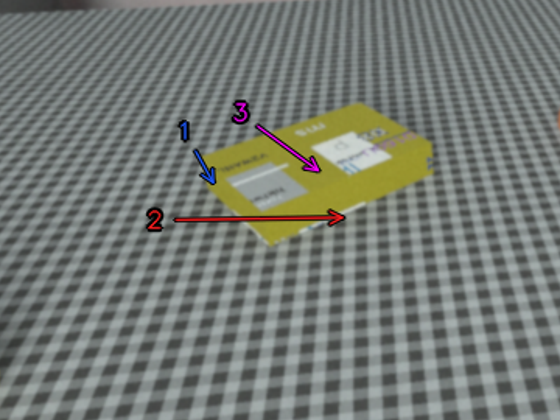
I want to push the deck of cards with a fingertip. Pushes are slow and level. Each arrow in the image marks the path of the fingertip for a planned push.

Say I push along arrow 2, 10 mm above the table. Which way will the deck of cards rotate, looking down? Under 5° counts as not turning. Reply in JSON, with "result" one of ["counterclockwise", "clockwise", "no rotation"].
{"result": "counterclockwise"}
